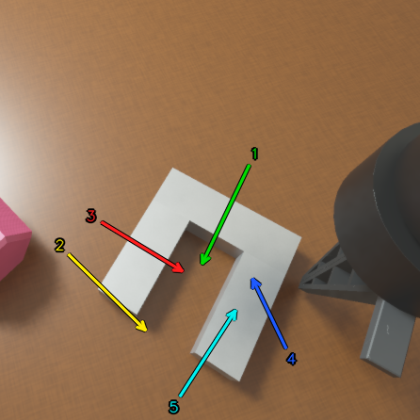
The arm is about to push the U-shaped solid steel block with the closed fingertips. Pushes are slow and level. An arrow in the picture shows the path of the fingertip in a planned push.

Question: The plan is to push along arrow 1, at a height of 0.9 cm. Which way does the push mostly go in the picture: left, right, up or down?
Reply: down

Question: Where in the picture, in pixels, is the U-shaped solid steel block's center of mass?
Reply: [203, 258]

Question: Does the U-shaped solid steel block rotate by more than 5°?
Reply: No
